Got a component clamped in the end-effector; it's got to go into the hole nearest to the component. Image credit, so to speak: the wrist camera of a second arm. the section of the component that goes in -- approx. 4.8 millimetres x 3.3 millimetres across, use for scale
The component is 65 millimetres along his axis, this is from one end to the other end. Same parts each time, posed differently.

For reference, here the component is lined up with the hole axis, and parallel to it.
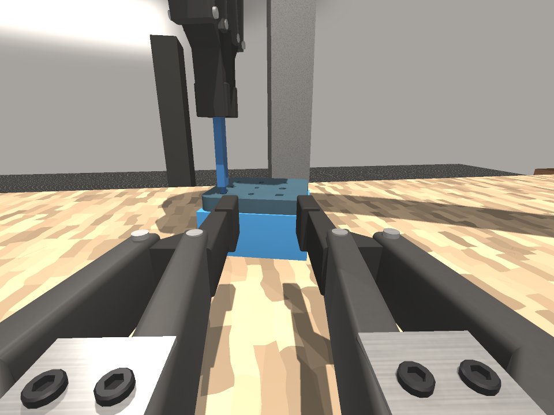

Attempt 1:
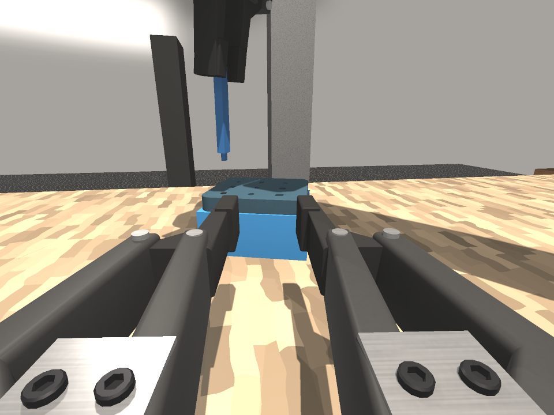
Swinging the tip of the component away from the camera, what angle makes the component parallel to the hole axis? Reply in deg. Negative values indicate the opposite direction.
-2
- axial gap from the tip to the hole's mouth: 21.7 mm

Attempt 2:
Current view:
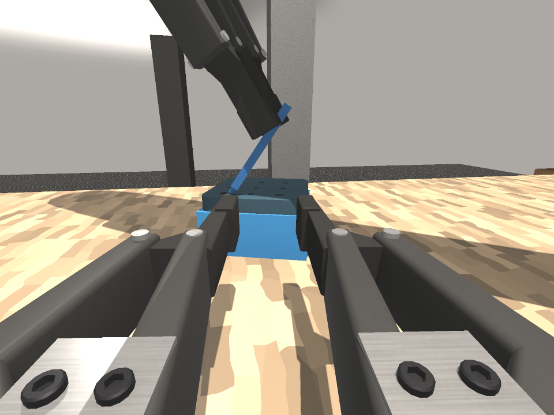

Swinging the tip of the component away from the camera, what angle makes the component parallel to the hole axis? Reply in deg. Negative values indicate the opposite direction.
-12
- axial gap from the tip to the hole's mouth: 1.1 mm

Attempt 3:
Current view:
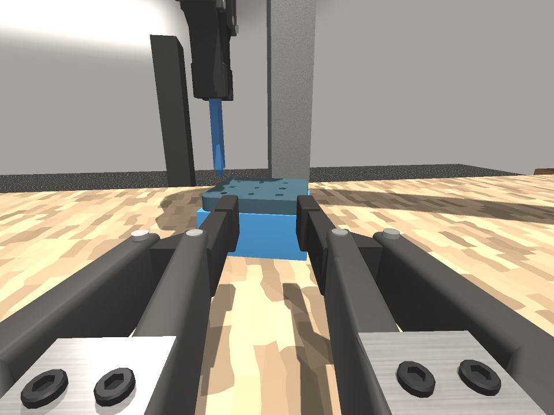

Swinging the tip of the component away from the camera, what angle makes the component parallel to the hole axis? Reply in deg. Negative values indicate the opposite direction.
0
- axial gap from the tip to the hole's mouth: 10.8 mm

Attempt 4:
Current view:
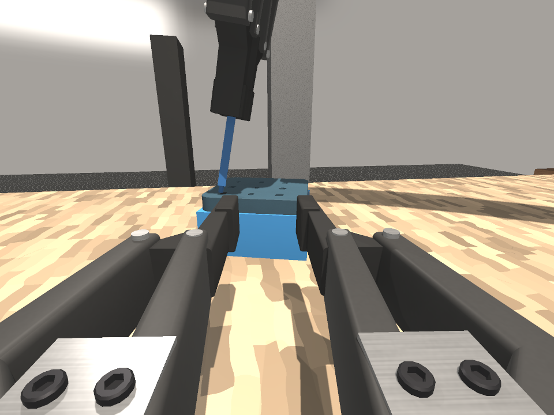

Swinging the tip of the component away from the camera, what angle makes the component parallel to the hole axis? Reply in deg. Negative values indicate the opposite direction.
0
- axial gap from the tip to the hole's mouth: 1.3 mm

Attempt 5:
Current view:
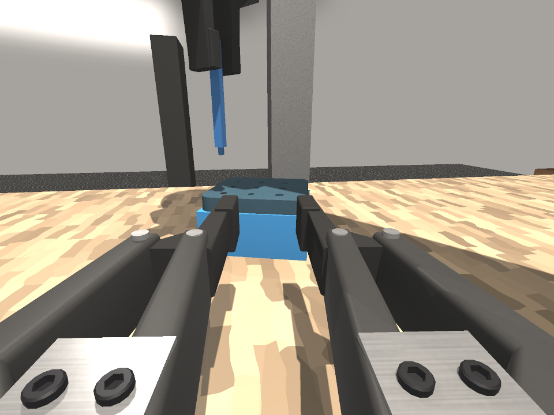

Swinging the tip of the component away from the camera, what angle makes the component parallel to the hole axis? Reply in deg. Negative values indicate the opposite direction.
0
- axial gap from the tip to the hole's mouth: 25.3 mm

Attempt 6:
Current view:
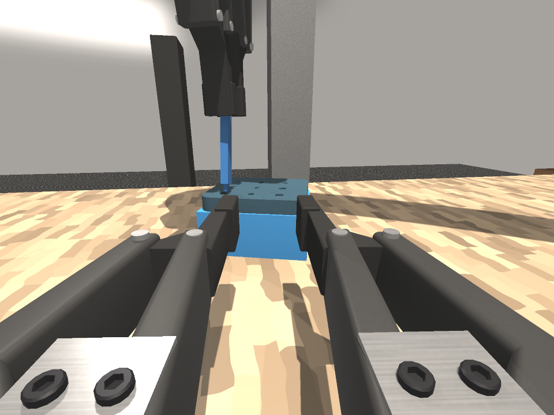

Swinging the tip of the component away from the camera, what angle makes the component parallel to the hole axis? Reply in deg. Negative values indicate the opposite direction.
11
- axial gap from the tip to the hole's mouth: 1.9 mm

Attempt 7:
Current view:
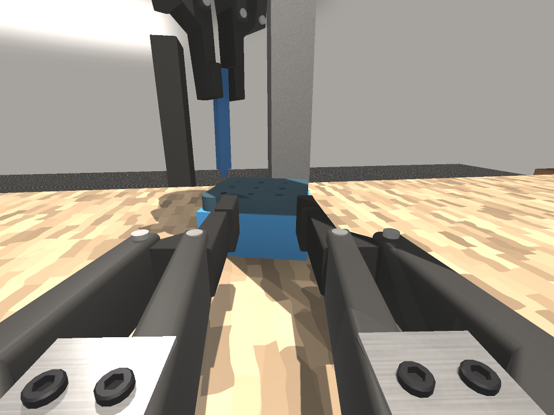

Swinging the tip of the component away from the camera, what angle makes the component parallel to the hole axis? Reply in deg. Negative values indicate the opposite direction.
0
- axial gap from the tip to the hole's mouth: 10.6 mm
